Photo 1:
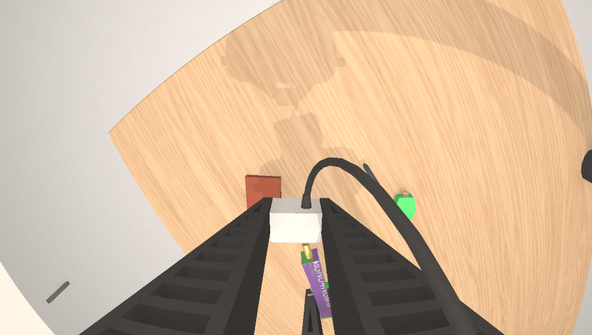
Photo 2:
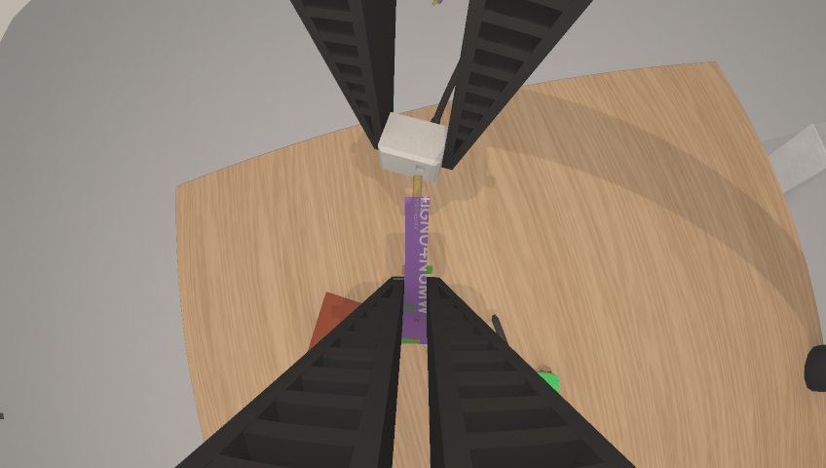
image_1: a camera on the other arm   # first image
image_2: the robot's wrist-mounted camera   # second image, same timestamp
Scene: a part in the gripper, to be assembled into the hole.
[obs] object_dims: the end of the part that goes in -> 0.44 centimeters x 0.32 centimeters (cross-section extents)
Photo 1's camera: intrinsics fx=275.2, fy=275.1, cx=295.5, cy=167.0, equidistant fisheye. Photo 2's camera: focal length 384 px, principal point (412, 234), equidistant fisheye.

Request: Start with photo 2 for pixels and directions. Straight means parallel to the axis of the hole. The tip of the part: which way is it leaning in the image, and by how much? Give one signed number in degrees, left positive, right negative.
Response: 16°

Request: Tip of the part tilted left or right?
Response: Left

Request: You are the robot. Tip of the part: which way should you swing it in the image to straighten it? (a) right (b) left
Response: a

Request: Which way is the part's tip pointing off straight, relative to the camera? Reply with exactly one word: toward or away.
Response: toward

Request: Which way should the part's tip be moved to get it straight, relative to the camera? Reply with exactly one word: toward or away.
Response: away
